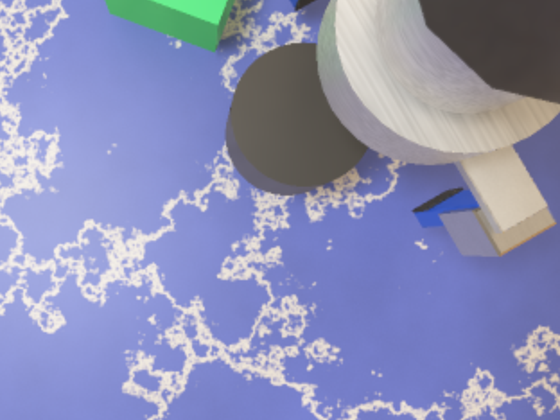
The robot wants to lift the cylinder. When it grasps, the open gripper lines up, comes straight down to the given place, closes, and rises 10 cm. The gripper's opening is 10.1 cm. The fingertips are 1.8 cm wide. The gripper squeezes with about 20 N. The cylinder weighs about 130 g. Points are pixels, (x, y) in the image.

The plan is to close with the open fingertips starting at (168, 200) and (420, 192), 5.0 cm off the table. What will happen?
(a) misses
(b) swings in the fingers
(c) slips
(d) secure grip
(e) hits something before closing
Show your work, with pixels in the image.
Way in: clear.
The fingers overlap it by 0.5 cm from their tips.
They meet a corner or a slope.
That's too steep for friction to hold.
Answer: c
